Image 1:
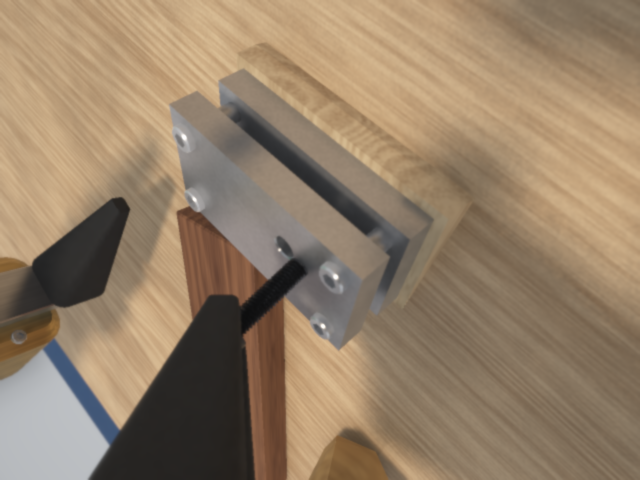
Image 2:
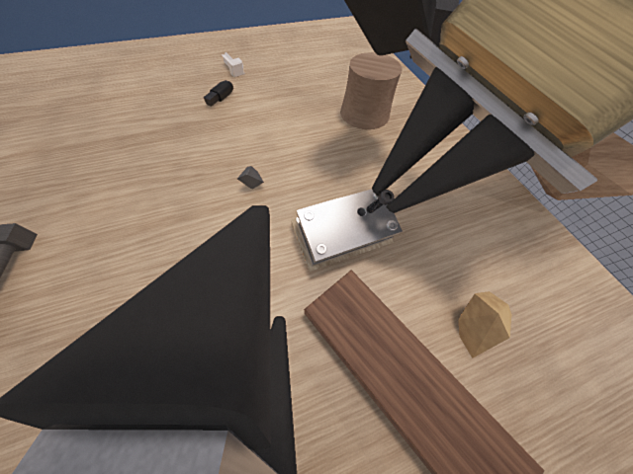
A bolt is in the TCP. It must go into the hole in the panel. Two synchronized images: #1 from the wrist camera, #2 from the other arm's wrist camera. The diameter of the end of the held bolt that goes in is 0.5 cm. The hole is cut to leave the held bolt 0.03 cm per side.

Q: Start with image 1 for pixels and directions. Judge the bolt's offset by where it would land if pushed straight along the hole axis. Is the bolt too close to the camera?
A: Yes.
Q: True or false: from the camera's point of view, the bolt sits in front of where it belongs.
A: True
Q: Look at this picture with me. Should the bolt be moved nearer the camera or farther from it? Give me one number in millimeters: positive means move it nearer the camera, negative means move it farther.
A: -2 mm
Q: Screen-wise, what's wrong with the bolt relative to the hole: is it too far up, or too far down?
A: It's too far down on the screen.
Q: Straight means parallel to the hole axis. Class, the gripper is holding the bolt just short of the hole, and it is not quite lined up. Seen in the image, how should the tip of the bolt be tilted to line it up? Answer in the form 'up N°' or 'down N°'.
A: down 6°
